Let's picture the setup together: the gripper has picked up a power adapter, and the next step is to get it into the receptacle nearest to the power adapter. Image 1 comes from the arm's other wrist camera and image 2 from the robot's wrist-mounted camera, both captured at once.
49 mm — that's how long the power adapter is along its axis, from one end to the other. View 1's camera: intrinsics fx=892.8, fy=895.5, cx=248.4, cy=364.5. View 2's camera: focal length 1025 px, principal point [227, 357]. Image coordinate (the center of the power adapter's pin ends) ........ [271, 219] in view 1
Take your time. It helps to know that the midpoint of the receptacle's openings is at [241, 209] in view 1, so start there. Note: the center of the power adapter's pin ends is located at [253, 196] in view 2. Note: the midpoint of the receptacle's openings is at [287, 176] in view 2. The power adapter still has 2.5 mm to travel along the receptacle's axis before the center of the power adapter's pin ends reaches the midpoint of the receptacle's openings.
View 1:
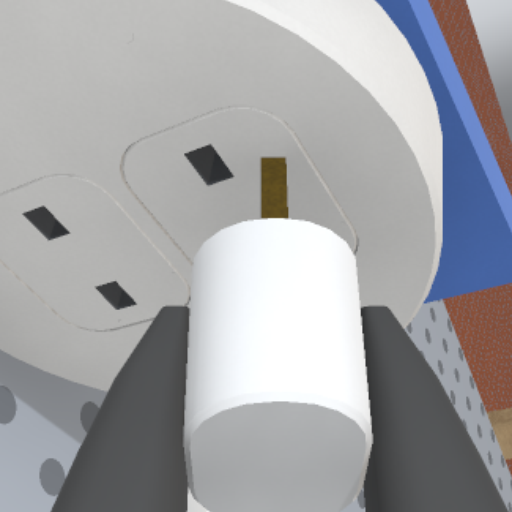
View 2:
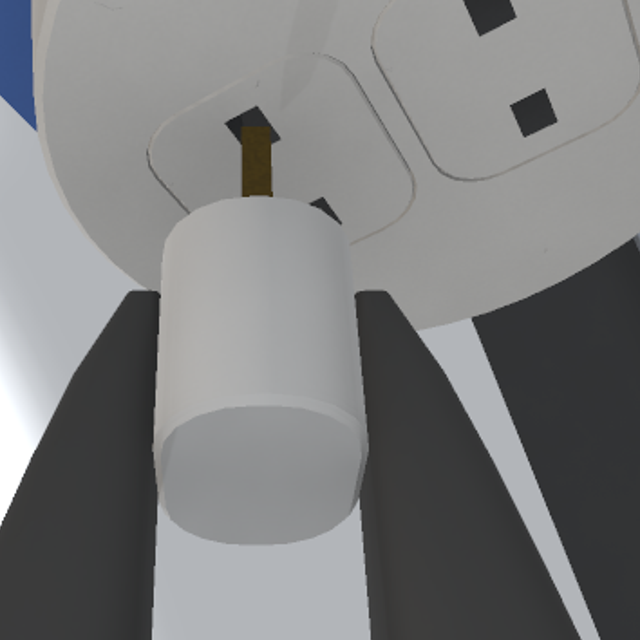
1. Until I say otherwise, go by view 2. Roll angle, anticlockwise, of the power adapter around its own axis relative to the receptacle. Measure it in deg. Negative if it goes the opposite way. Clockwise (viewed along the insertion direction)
-30

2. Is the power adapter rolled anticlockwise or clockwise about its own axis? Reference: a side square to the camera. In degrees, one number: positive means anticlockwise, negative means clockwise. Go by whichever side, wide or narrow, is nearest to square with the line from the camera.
-2
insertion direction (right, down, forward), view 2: [-0.13, -0.80, 0.59]
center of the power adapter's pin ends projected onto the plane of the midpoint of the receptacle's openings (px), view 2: [251, 184]
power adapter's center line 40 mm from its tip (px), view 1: [275, 415]
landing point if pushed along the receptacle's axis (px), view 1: [273, 208]
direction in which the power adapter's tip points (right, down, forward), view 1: [0.00, -0.81, 0.59]

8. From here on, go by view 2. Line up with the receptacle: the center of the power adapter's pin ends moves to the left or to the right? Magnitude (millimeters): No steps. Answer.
right, 5.6 mm

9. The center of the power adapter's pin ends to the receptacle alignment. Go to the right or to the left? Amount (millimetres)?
right, 5.6 mm
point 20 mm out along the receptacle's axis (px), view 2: [310, 275]

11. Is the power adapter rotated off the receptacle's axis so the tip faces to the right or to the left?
right

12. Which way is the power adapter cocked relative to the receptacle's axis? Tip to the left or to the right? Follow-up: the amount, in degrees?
right, 7°
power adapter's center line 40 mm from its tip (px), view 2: [258, 420]
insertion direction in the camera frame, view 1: [0.13, -0.81, 0.57]
